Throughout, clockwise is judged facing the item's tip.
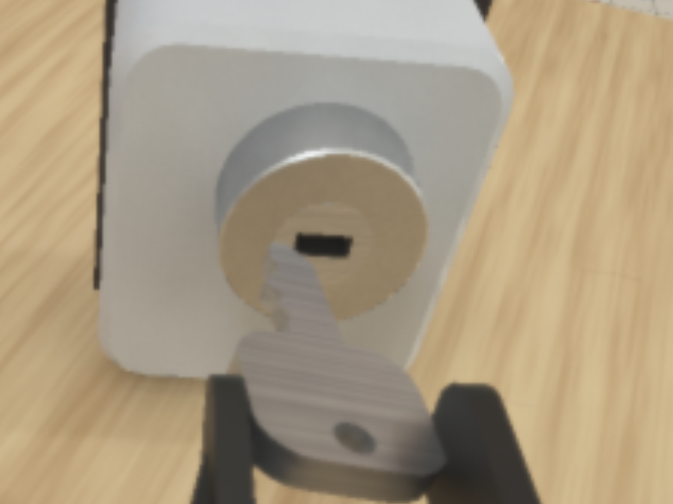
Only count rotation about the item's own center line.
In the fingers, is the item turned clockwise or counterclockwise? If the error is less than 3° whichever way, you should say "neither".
counterclockwise
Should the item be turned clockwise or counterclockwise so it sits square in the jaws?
clockwise
